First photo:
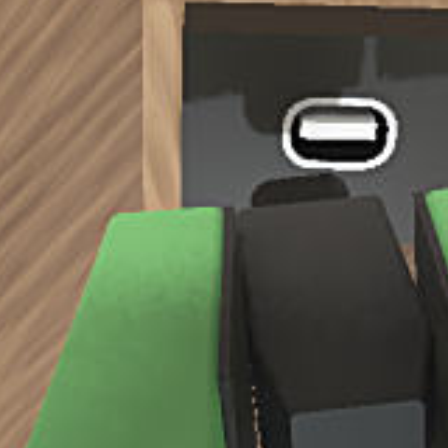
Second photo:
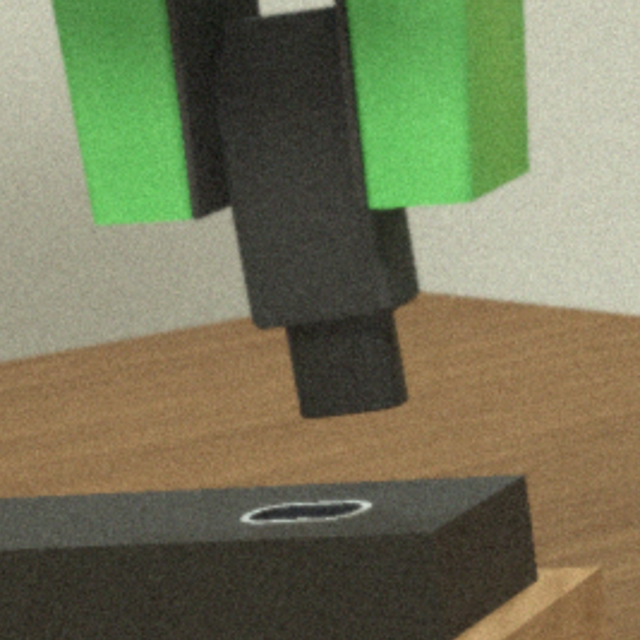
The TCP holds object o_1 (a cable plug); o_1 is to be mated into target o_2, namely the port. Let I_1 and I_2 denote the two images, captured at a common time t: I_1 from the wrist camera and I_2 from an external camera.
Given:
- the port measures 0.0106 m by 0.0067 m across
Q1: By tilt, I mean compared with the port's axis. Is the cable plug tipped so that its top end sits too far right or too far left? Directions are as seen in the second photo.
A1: left
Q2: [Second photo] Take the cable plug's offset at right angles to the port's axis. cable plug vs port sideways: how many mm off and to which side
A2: 5.8 mm, right
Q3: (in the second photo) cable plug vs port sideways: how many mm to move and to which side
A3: 5.8 mm, left
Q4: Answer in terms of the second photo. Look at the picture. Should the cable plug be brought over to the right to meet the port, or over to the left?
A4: left
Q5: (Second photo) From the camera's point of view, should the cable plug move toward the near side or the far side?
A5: Toward the near side.
